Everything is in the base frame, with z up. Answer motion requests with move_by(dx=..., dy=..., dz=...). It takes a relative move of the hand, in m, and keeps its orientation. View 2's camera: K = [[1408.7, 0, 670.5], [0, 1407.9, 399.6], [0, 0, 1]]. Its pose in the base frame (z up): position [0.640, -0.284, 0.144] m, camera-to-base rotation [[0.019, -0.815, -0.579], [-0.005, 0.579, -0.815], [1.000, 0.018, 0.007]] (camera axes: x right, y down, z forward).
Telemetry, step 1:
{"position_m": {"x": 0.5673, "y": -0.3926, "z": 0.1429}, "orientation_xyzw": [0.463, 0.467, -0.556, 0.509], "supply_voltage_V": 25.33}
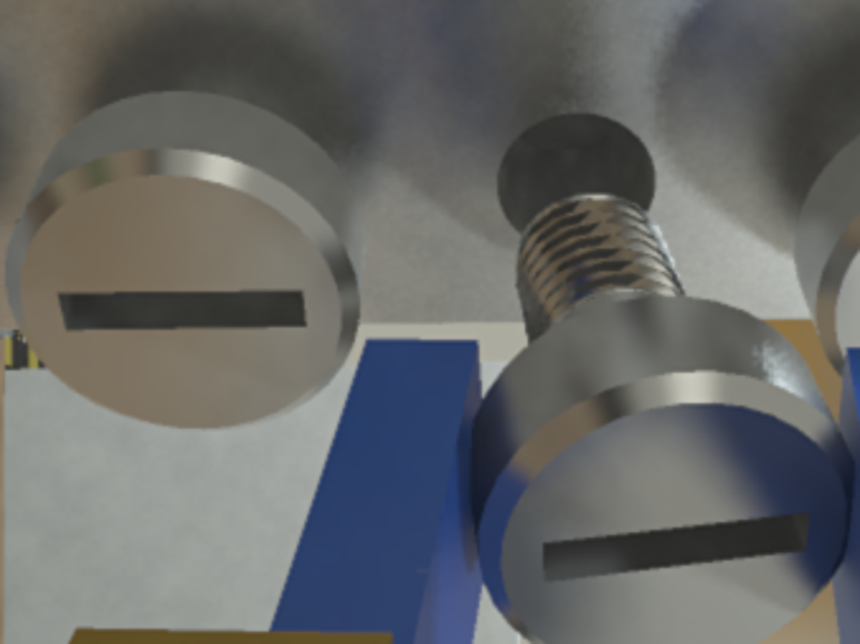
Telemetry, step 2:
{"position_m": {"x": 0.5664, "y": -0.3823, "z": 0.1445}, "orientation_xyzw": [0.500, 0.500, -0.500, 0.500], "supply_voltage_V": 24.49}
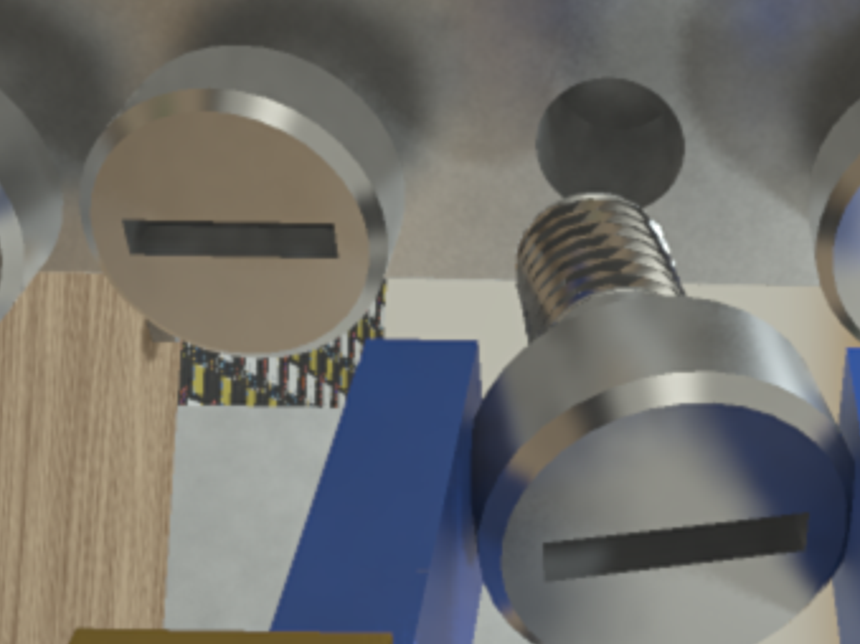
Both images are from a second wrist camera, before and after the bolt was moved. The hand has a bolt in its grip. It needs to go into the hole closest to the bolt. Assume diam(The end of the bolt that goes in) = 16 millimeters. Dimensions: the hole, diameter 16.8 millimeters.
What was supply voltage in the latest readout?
24.49 V

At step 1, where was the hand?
{"x": 0.5673, "y": -0.3926, "z": 0.1429}

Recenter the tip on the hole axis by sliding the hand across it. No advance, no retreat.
move_by(dx=0.0039, dy=0.0000, dz=0.0015)
